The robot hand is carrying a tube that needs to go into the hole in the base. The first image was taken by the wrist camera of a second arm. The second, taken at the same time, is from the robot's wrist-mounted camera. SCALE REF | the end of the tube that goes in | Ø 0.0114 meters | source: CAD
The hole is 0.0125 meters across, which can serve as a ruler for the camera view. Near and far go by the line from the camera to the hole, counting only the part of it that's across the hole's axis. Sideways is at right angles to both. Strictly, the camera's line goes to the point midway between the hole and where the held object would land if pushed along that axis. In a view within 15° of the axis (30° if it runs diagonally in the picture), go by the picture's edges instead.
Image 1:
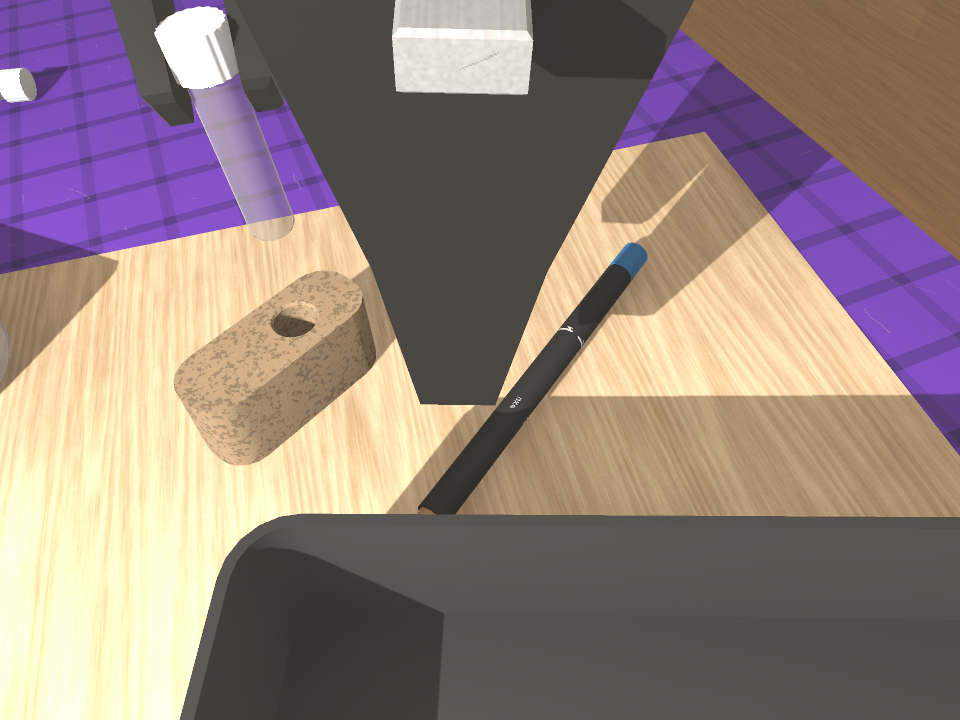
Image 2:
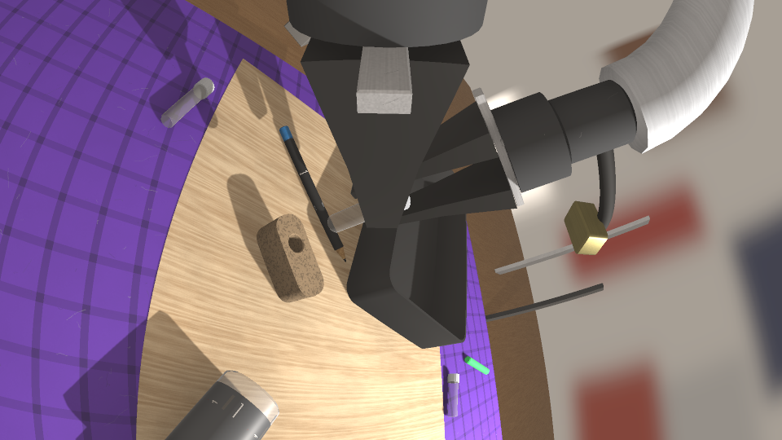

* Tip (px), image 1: (273, 227)
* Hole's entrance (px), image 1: (294, 319)
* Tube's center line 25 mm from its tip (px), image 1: (239, 143)
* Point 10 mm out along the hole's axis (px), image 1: (286, 294)
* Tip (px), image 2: (333, 224)
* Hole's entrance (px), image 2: (296, 243)
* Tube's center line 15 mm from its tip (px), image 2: (350, 217)
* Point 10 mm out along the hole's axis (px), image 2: (305, 238)
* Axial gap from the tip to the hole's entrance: 35.2 mm
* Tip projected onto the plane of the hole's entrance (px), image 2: (298, 240)
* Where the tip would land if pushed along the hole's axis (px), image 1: (305, 321)
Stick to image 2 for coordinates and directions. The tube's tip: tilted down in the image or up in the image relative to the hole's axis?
Up
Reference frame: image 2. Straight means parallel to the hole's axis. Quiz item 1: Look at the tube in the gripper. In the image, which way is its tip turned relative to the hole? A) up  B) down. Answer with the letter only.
A
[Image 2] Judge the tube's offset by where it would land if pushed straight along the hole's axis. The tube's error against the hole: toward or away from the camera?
Away
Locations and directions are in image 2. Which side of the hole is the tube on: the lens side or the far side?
the far side
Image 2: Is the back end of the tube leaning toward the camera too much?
Yes
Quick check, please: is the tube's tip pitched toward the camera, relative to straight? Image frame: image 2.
No
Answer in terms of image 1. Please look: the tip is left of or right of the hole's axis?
Right
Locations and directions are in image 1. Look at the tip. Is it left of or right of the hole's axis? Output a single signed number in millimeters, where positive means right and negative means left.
+2.5
